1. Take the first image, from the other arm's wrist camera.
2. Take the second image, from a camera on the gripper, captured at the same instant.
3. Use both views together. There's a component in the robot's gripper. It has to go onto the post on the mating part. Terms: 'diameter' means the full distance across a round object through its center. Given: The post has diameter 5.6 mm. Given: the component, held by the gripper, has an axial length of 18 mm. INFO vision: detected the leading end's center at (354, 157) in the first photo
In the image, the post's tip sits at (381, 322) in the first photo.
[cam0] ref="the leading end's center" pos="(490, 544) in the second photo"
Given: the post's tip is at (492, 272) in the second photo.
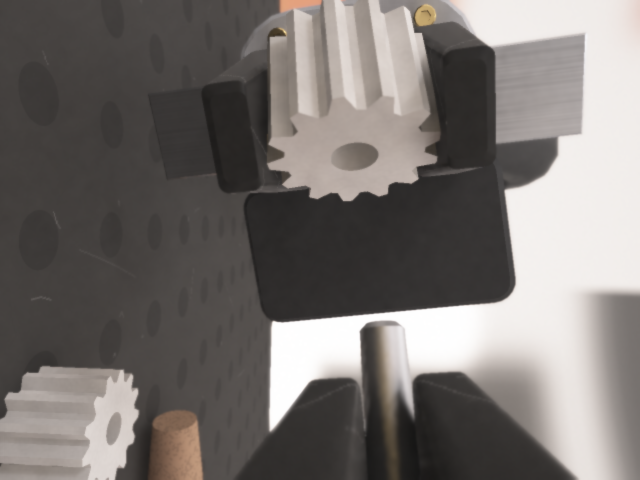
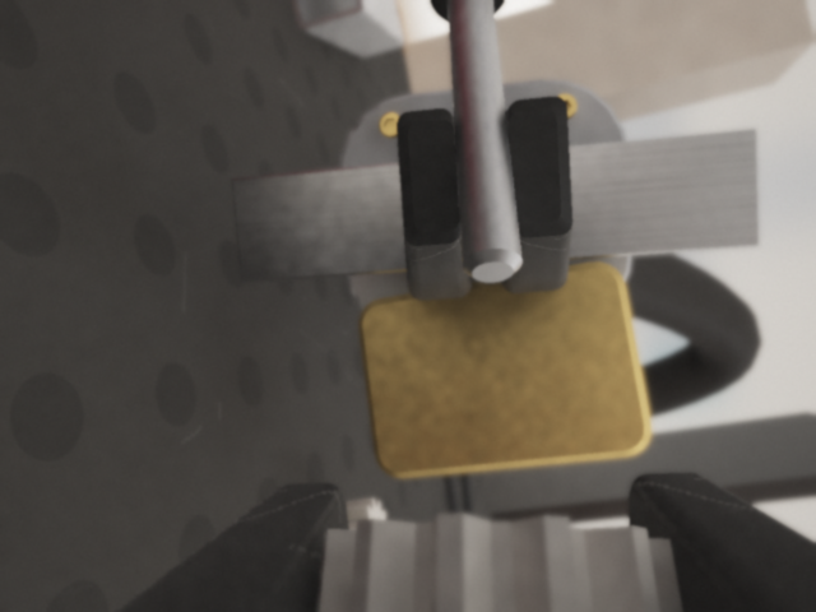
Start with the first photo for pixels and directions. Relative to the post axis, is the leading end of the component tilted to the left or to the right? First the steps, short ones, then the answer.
Leading end at (354, 157)
10 mm back along its center line: (348, 101)
If it were straight, that would be at (350, 98)
The difference has a component of 2.3 px to the left
At about 6.78 px/mm, that's 2.3 / 6.78 = 0.3 mm
Its tail end leans asin(0.3 / 10) = 2° that way, so its leading end points to the right
Answer: right

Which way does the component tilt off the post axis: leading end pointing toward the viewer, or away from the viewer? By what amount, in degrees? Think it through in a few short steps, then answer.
Leading end at (354, 157)
10 mm back along its center line: (348, 101)
If it were straight, that would be at (350, 98)
The difference has a component of 3.1 px away from the viewer
At about 4.29 px/mm, that's 3.1 / 4.29 = 0.7 mm
Its tail end leans asin(0.7 / 10) = 4° that way, so its leading end points toward the viewer
Answer: 4° toward

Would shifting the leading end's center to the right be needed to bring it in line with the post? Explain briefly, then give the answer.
Leading end at (354, 157), post at (381, 322)
Gap along the axis ≈ 23.2 mm
Pushed straight on, it lands at (366, 324)
Its miss has a component of 15.4 px to the left
Scale that way ≈ 8.35 px/mm
Offset = 15.4 / 8.35 = 1.8 mm
Answer: yes
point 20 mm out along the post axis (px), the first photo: (369, 173)
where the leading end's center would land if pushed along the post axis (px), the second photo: (472, 269)

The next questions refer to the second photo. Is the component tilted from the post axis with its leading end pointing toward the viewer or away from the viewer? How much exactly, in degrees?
4° away

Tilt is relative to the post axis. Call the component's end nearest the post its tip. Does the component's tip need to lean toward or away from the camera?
It needs to lean toward the camera.

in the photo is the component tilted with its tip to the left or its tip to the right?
right
